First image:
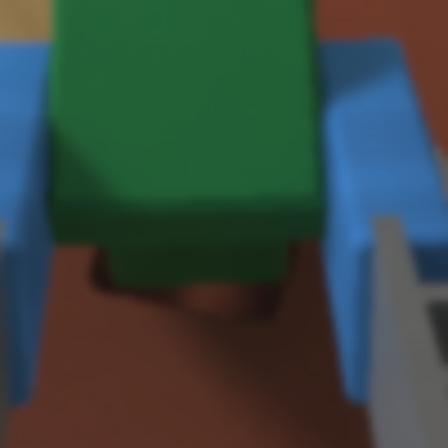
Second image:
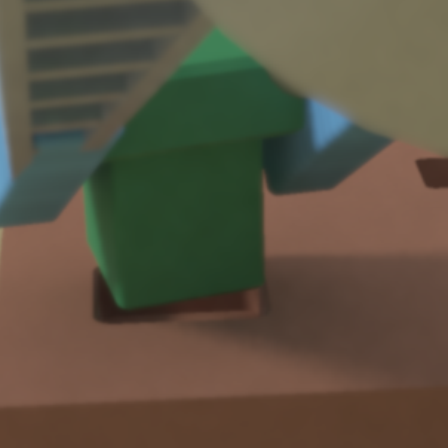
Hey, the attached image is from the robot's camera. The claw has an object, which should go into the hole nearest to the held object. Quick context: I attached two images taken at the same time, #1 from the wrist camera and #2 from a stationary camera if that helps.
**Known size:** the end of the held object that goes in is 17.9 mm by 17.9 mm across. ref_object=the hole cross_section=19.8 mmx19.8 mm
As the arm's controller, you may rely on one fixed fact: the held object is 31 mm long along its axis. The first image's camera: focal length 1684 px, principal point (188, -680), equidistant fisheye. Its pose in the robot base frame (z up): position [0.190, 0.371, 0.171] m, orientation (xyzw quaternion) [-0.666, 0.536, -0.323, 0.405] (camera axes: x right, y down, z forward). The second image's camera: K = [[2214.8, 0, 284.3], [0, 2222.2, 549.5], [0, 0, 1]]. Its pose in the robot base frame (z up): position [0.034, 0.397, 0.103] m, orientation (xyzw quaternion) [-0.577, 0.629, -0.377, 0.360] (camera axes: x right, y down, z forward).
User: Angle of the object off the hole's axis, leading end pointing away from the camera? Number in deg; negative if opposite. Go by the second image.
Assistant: 10

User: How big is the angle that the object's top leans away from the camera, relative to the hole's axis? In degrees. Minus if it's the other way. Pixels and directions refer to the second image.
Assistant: -10

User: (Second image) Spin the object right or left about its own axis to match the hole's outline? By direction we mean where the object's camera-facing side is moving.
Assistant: left

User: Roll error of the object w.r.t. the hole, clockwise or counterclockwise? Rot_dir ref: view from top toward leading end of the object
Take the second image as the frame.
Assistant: counterclockwise

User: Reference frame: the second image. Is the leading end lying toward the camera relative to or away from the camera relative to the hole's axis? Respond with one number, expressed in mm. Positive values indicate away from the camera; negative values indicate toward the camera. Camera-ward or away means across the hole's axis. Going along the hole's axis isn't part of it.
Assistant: 0.5

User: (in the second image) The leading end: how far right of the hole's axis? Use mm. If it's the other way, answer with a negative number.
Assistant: -0.5

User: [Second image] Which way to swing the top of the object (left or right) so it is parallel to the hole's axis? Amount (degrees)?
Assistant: 0°
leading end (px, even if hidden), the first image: (198, 212)
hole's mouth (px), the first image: (201, 230)
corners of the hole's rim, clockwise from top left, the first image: (134, 143), (308, 172), (275, 321), (89, 287)
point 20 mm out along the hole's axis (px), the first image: (202, 128)
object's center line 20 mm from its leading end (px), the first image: (189, 136)
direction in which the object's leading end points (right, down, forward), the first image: [0.05, 0.80, 0.60]
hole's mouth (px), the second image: (180, 289)
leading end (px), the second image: (174, 266)
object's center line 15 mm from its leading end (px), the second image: (169, 153)
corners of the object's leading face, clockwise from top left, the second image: (93, 245), (220, 225), (258, 288), (126, 310)
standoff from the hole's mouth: 2.8 mm
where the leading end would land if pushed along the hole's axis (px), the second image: (175, 288)
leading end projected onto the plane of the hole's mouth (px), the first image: (198, 225)
